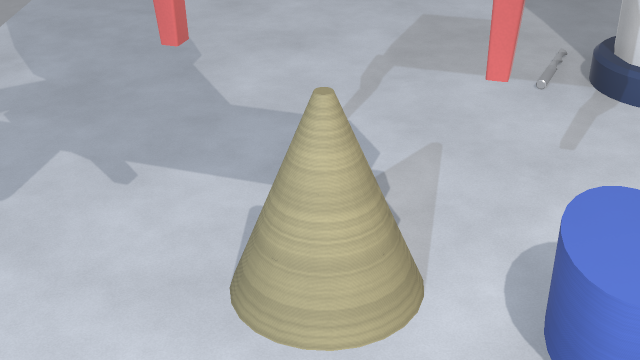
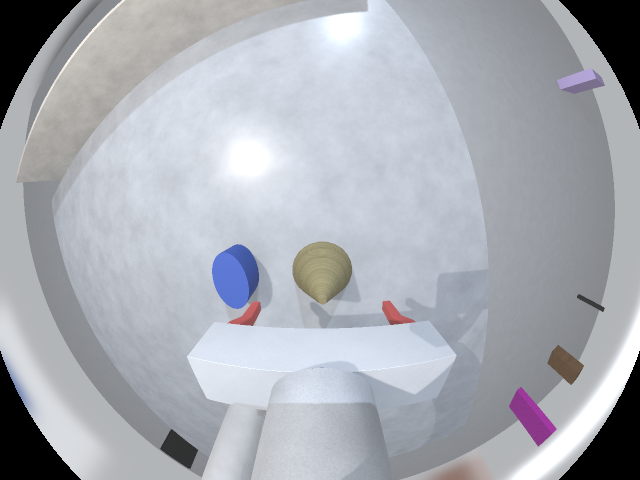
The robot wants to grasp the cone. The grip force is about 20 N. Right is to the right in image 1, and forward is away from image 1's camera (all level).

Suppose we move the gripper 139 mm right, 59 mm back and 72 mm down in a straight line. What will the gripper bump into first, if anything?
The cone
